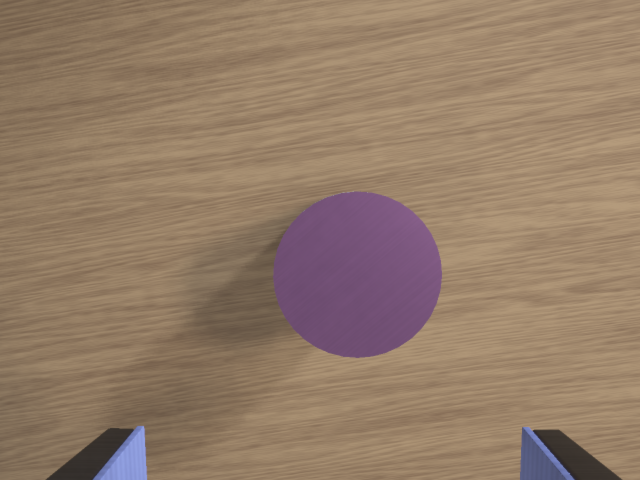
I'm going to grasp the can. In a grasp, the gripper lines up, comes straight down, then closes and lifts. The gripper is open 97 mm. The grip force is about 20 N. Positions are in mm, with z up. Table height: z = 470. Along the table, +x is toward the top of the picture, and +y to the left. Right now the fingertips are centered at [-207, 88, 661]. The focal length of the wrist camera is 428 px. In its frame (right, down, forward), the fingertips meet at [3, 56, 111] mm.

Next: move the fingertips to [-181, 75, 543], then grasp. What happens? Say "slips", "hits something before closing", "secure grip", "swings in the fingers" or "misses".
secure grip
